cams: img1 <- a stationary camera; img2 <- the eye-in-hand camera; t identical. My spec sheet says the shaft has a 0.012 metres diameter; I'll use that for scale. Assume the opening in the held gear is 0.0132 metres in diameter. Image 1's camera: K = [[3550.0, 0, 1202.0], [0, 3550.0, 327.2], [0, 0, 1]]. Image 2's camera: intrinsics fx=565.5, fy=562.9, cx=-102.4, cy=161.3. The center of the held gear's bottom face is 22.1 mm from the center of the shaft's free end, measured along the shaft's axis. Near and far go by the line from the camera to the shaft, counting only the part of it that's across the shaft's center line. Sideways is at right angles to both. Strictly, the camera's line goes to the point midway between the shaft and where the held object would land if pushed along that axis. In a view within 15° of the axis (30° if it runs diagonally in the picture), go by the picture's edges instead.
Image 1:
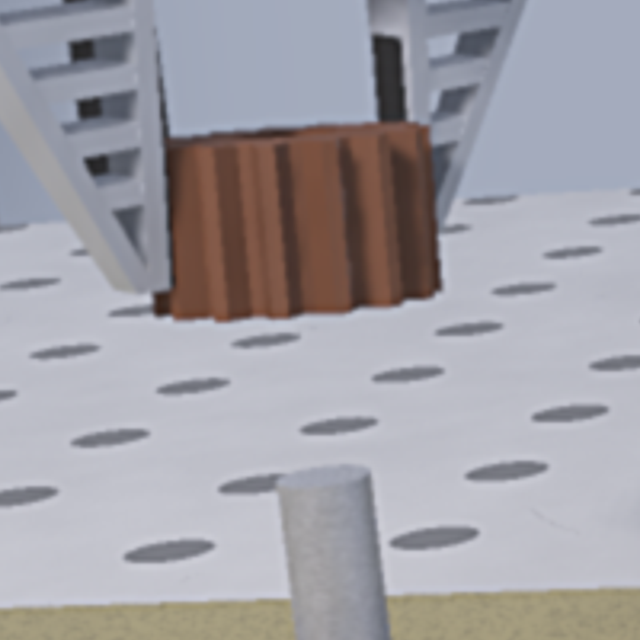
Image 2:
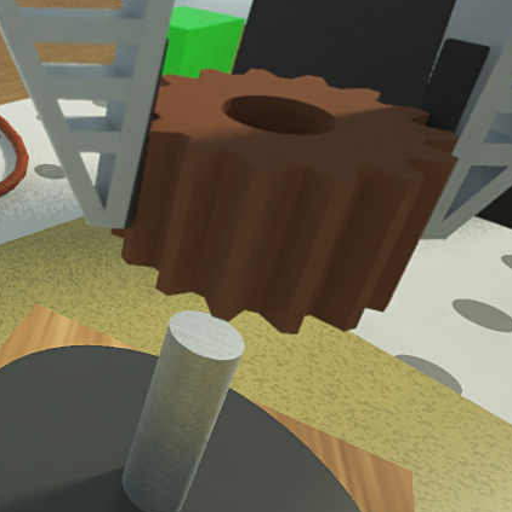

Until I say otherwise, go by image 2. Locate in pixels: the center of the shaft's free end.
(206, 333)
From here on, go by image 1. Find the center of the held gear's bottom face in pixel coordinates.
(299, 302)
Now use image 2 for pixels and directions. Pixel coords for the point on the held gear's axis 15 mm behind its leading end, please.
(263, 159)
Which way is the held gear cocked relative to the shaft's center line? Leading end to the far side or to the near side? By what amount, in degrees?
3.3° to the far side
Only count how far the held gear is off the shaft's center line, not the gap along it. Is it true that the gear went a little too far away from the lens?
No
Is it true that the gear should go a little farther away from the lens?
Yes
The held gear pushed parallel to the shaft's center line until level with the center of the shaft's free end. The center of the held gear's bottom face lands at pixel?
(201, 351)
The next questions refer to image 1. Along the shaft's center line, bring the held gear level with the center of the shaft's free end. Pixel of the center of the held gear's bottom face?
(319, 467)
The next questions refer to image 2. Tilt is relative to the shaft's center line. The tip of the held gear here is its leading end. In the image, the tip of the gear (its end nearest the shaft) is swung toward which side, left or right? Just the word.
right
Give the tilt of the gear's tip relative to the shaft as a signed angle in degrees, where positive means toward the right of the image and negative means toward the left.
+2.1°
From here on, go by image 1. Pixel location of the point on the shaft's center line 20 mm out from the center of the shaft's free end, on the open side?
(305, 325)
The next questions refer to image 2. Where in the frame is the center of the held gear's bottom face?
(238, 245)
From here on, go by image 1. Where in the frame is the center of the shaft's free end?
(323, 476)
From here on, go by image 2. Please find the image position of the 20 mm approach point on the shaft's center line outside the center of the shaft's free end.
(238, 240)
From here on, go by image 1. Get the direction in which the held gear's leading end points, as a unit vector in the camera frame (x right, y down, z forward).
[0.05, 0.99, 0.13]
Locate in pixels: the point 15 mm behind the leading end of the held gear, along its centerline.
(289, 187)
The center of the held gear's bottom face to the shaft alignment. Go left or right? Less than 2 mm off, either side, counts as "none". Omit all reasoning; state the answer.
none
